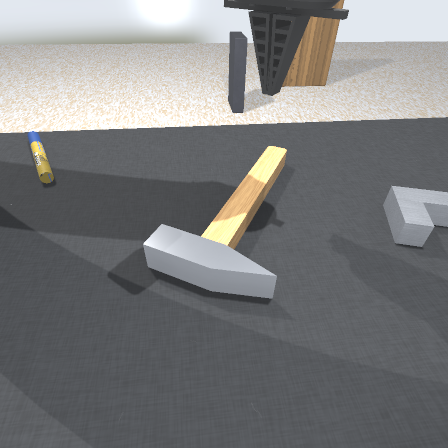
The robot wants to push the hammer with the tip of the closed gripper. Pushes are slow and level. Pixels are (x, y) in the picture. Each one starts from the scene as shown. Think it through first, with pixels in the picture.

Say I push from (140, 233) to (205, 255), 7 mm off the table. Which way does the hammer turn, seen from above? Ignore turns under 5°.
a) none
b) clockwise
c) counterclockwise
Center of mass: (206, 251)
Looking along the push, its line passes 2 mm left of the center of mass.
That leaves almost no lever to turn it.
Answer: a

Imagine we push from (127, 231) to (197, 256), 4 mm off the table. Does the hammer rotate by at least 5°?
Center of mass: (206, 251)
The line of the push goes through the center of mass.
That leaves almost no lever to turn it.
Answer: No.
